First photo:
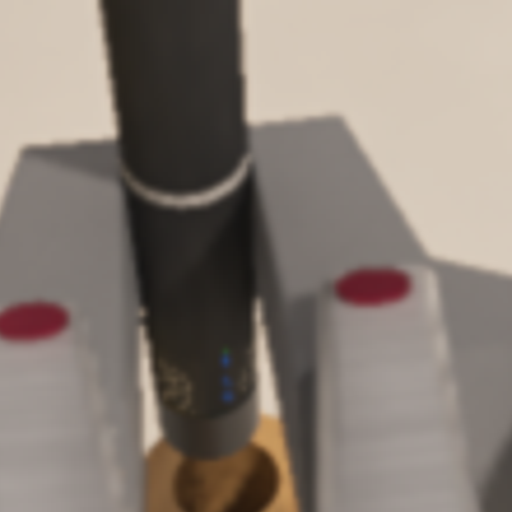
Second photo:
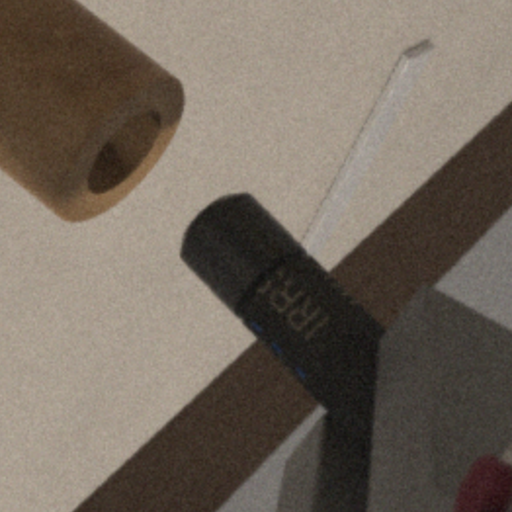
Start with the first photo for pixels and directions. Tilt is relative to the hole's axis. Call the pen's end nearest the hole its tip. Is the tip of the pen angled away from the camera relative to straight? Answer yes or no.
yes

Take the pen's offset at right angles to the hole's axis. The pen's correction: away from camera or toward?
Away from the camera.

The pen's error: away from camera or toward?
Toward the camera.

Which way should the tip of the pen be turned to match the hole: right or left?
Right
